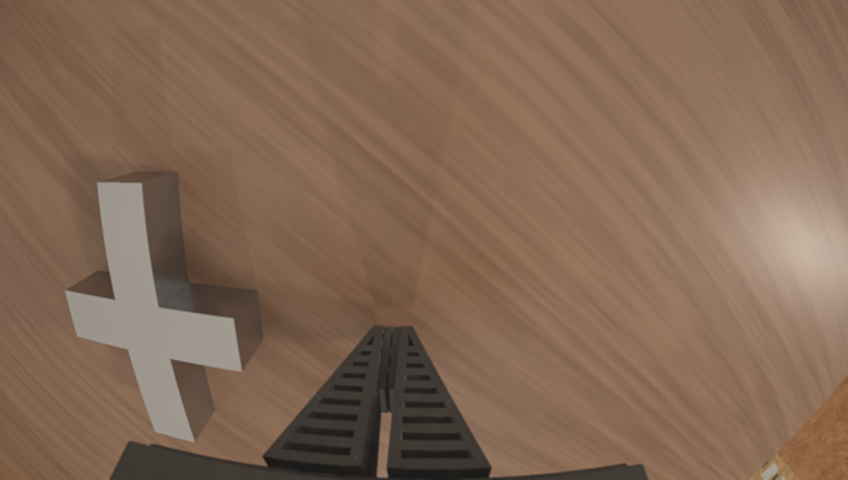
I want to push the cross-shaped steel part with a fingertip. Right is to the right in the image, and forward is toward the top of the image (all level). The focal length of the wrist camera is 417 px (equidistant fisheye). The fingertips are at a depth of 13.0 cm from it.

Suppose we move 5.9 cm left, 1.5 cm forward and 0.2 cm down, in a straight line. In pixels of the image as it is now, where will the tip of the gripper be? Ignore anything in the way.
(220, 289)

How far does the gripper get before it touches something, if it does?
About 3.9 cm
